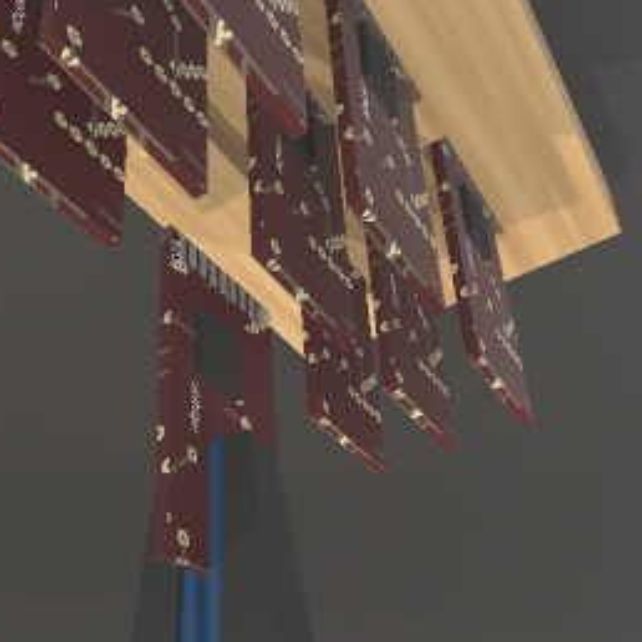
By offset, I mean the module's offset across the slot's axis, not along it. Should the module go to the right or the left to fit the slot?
It should go to the right.
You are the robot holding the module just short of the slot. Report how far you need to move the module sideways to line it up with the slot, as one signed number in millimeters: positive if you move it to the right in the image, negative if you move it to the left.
+1.0 mm
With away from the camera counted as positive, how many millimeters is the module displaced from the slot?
-0.7 mm
